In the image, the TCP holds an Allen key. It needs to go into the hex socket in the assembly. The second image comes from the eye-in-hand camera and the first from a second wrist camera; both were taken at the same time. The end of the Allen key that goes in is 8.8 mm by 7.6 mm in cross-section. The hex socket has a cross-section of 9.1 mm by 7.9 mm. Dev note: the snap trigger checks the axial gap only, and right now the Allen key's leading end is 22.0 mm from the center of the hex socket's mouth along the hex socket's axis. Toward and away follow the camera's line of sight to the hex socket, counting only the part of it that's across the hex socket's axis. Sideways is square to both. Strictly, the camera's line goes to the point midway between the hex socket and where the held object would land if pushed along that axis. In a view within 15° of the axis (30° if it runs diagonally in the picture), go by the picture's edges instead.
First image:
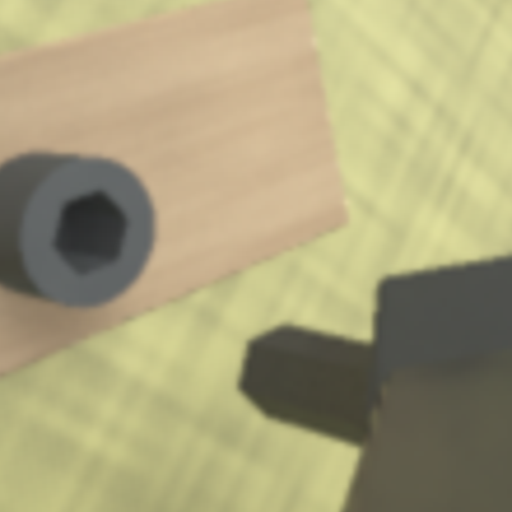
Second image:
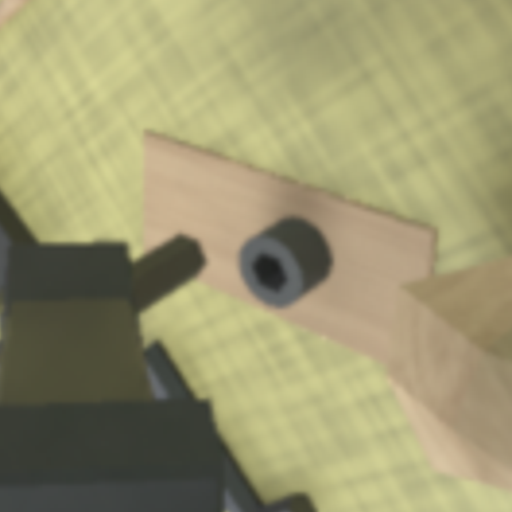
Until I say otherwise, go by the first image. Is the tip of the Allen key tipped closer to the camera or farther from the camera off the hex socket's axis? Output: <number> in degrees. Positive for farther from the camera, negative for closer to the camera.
1

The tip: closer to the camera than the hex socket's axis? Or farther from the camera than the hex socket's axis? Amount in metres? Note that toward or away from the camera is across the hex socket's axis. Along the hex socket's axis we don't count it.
farther, 0.009 m

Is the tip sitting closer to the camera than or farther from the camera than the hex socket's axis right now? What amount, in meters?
farther, 0.009 m

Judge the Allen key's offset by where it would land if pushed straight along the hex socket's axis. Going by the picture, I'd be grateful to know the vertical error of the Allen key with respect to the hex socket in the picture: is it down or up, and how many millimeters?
Down, 9 mm

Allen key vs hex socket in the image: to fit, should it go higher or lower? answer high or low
high
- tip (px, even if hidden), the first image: (270, 368)
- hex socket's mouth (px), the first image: (91, 232)
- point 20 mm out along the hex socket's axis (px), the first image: (205, 252)
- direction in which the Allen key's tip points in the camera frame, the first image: [-0.70, -0.01, 0.72]
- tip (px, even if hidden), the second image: (191, 253)
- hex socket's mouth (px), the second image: (269, 272)
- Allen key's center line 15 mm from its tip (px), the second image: (139, 285)
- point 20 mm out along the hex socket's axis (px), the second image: (209, 312)
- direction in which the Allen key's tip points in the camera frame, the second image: [0.69, -0.26, 0.67]
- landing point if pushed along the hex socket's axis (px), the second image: (258, 212)
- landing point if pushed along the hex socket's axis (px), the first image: (141, 333)
